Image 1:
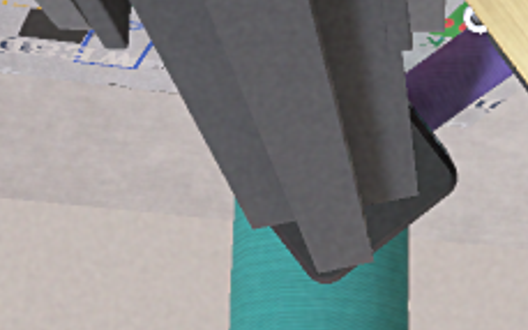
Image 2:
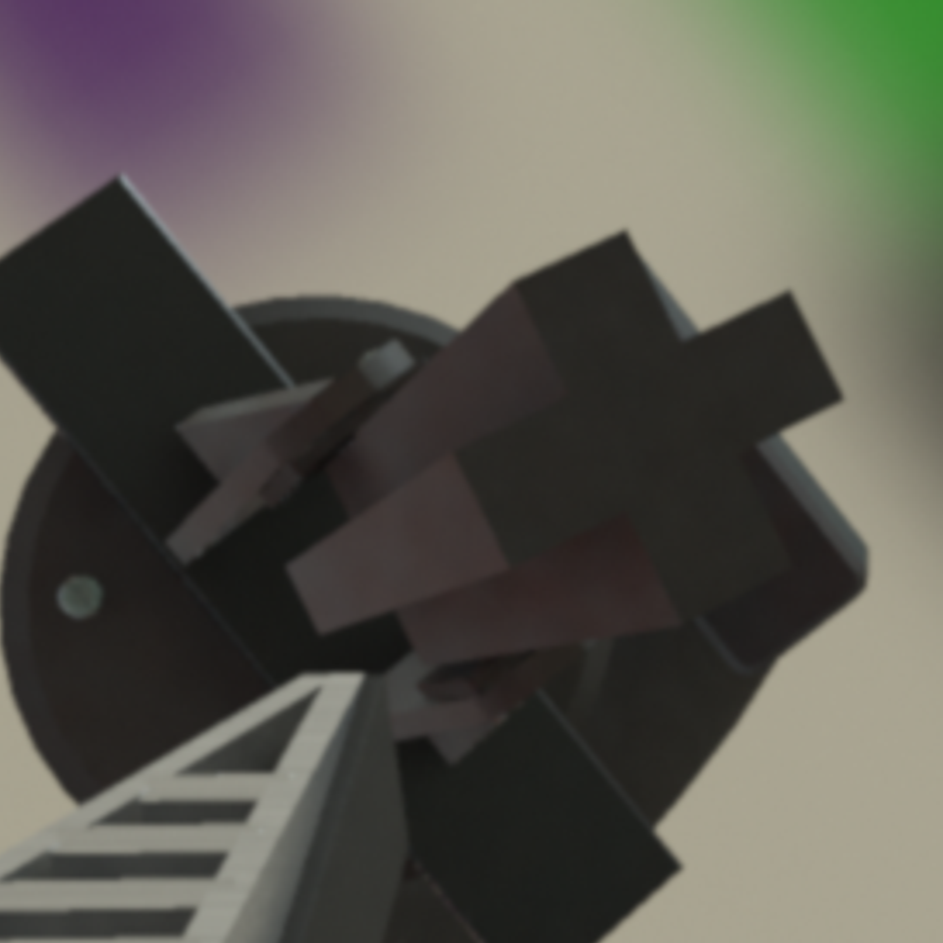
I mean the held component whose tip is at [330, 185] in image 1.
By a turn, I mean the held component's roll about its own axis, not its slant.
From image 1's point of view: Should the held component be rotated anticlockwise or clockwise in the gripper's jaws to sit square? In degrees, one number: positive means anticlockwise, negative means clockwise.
-13

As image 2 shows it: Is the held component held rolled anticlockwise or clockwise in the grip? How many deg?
Clockwise, 13°

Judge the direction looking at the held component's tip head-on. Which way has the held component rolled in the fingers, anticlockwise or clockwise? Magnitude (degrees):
Clockwise, 13°
